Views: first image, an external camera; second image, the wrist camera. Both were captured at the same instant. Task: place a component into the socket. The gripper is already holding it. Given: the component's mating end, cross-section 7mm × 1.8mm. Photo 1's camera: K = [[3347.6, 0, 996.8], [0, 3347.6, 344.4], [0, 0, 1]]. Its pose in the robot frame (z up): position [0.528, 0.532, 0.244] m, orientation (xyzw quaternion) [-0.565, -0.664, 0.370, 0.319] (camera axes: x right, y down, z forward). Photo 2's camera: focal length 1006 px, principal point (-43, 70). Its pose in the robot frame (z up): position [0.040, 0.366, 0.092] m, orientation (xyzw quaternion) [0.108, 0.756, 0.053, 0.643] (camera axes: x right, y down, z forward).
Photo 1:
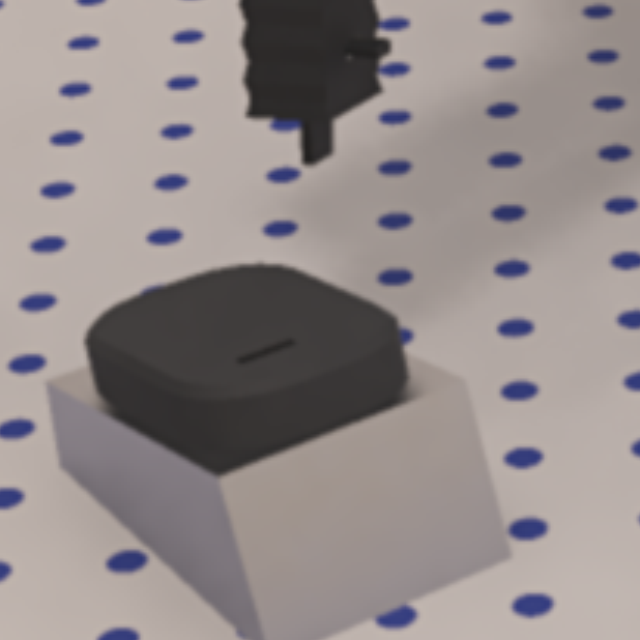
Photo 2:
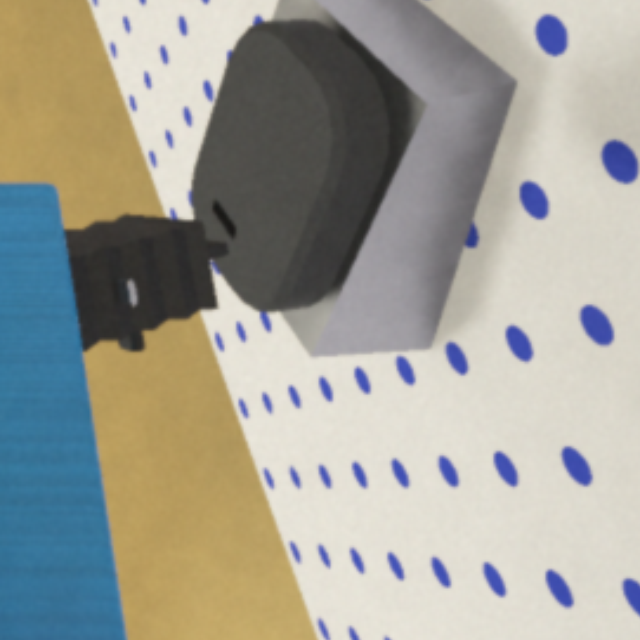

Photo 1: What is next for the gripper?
Tilt the component's rear end 9° left and 3° to the near side, pivoting on its leading end. Turn it 38° clockwise, as seen from its rear end. Move the component 11 mm left and 21 mm to the near side. Then push it straight in.
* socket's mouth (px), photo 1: (265, 350)
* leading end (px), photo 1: (318, 159)
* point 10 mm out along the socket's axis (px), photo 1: (248, 275)
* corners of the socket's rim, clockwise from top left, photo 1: (233, 359), (288, 338), (297, 342), (242, 363)
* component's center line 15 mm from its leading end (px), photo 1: (312, 43)
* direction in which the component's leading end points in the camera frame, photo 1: [-0.01, 0.95, 0.30]
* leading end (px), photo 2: (212, 246)
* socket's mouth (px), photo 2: (223, 218)
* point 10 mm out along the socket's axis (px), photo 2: (168, 224)
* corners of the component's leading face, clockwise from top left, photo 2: (195, 238), (227, 241), (230, 255), (197, 250)
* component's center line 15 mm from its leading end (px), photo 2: (118, 273)
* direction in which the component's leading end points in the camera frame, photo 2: [0.90, -0.16, 0.40]
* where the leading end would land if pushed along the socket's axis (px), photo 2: (315, 233)
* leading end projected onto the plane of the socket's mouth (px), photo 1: (342, 276)
